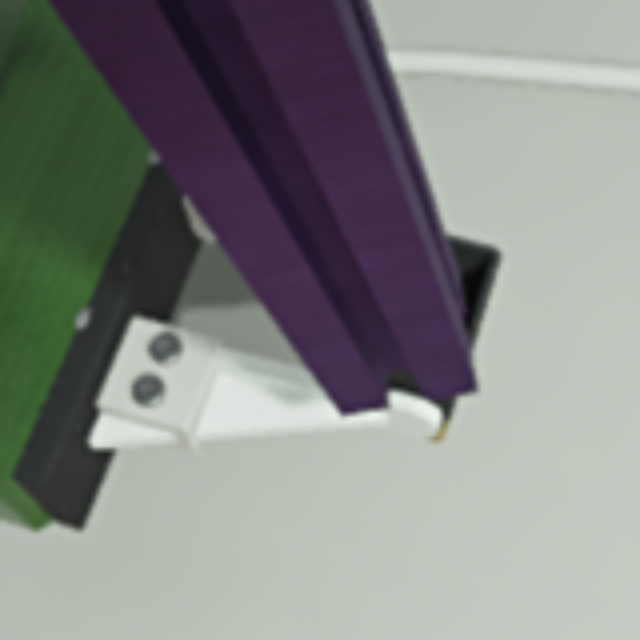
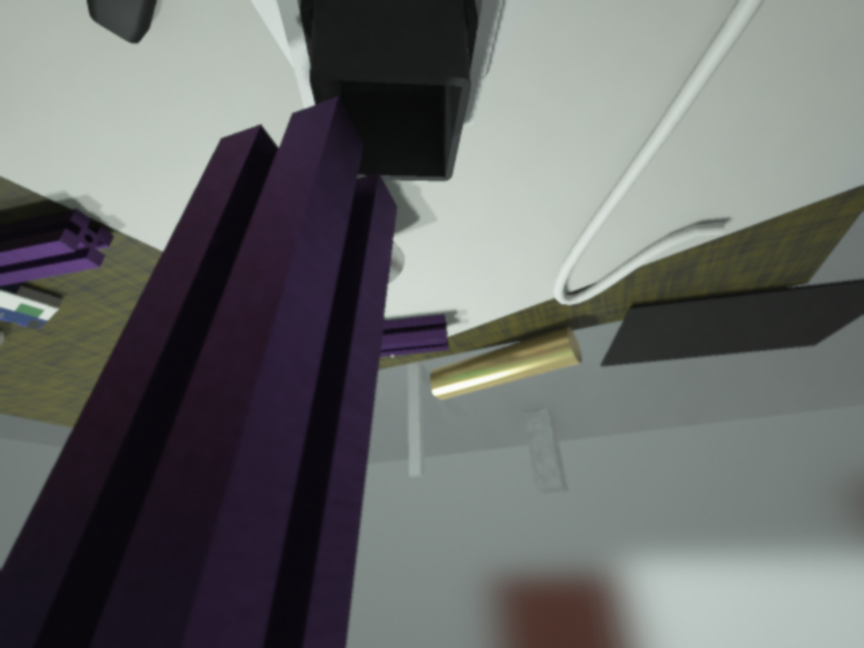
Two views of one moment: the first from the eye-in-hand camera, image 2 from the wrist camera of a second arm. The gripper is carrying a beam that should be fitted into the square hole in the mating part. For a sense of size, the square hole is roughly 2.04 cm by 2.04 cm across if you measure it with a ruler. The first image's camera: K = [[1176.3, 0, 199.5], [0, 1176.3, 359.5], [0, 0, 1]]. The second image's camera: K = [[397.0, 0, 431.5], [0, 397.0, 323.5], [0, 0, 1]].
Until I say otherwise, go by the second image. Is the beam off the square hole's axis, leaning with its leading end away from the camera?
Yes
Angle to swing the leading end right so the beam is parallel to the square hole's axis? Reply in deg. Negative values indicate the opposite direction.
-7
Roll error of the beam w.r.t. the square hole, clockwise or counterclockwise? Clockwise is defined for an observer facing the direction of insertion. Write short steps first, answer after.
Across its leading end, its midline runs from [276, 118] to [346, 219]
Matched to the square hole, that would run from [304, 115] to [324, 220]
So it's rolled about 24° counterclockwise
Answer: Counterclockwise
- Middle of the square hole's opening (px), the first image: [412, 291]
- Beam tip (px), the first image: [400, 342]
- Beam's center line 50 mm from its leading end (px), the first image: [315, 169]
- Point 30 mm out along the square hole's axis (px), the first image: [431, 190]
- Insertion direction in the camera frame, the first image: [0.08, 0.39, 0.92]
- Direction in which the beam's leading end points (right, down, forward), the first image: [0.33, 0.37, 0.87]
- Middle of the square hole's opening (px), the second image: [392, 136]
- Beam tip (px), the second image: [315, 175]
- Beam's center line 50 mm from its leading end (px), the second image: [218, 518]
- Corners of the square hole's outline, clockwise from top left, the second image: [318, 79], [462, 86], [445, 177], [338, 174]
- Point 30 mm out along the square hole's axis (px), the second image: [393, 305]
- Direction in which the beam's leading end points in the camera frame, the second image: [0.04, -0.85, 0.52]
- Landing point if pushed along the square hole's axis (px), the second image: [318, 138]
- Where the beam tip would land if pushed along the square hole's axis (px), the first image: [396, 361]
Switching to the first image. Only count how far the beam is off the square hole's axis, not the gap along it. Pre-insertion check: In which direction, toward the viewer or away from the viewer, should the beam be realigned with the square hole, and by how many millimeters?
Away from the viewer, 12.3 mm
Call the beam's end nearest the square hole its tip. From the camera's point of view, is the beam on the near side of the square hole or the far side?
The near side.
